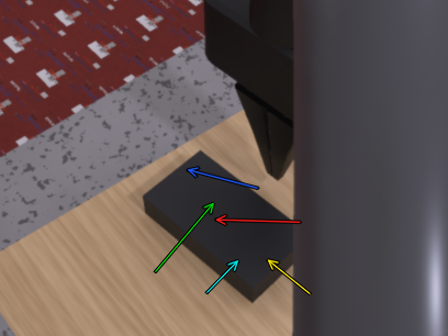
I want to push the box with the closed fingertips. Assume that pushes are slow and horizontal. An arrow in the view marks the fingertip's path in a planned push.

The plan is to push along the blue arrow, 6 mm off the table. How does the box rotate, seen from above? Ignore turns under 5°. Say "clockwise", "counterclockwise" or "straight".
counterclockwise

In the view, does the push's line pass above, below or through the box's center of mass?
Above it

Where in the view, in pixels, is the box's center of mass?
(225, 223)

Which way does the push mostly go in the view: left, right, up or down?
left

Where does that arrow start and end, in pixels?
From (257, 188) to (188, 170)
